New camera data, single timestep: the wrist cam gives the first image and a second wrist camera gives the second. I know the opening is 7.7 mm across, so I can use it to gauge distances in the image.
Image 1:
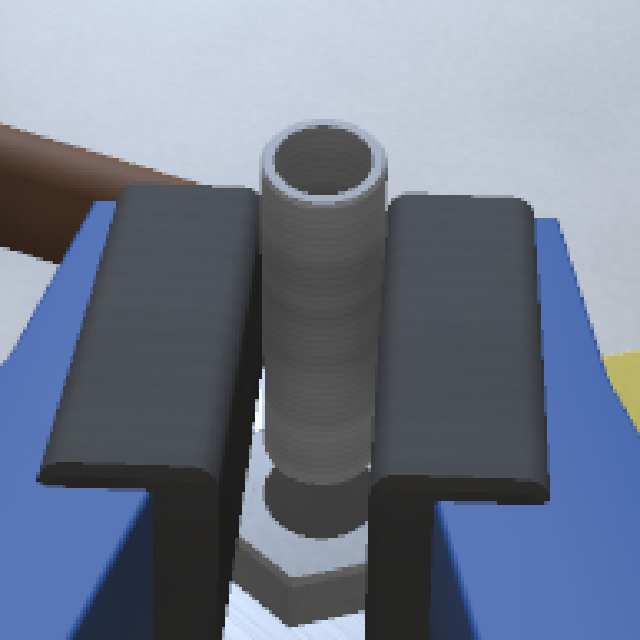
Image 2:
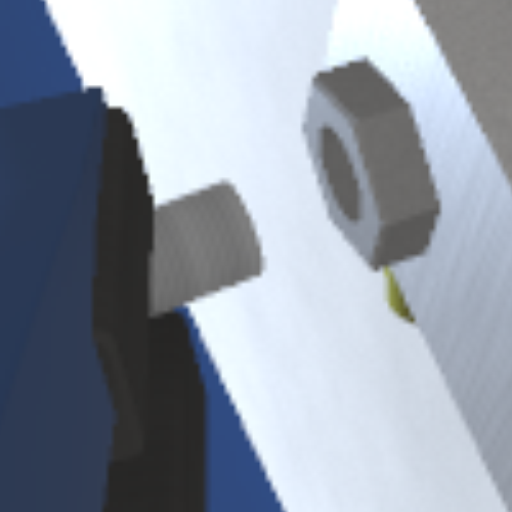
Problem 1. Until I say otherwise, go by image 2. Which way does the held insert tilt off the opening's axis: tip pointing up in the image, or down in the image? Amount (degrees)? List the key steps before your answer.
Tip at (241, 227)
10 mm back along its center line: (114, 276)
If it were straight, that would be at (113, 271)
The difference has a component of 5.1 px down in the image
At about 13.96 px/mm, that's 5.1 / 13.96 = 0.4 mm
Its back end leans asin(0.4 / 10) = 2° that way, so its tip points up in the image
So: Up, 2°

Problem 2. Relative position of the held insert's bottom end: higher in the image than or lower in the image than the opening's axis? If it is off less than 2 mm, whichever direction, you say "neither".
neither

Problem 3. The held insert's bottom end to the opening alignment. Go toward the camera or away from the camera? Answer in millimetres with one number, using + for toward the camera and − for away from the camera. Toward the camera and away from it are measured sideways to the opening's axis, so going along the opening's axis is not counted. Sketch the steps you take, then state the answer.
Image 2: tip at (241, 227), opening at (340, 174)
Image 1: tip at (322, 438), opening at (320, 493)
Let g be the gap along the axis, d the offset away from image 2's camera, and s the offset downward in image 2
s ≈ 1.4 mm
In image 2 it looks 8.0 mm out along the axis: 0.96 g + 0.28 d = 8.0
In image 1 it looks 3.4 mm out along the axis: 0.63 g + 0.7 d - 0.32 s = 3.4
Solving: g = 9.1 mm, d = -2.7 mm
So: -2.7
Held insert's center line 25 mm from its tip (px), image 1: (323, 160)
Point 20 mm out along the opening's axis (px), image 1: (332, 286)
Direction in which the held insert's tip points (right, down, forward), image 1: [-0.03, 0.76, 0.65]
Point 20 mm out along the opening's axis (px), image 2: (89, 259)
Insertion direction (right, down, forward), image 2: [0.93, -0.29, 0.23]
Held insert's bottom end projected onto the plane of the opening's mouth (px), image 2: (356, 188)
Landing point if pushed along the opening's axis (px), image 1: (316, 529)
